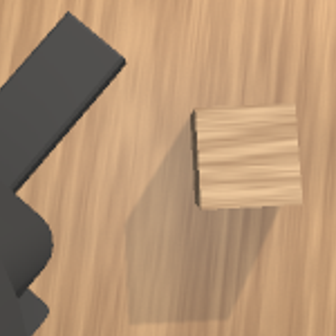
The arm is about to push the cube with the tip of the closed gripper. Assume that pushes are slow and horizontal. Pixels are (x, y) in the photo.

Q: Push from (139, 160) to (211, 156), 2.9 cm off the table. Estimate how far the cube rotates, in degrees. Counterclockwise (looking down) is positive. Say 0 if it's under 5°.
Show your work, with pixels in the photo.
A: In the photo, it goes mostly right.
The center of mass is at (242, 156). Projected to the push's height, it's at (246, 155).
The push's line passes through the center of mass.
Pushing right, through the center of mass, slides it with almost no turn.
Answer: 0
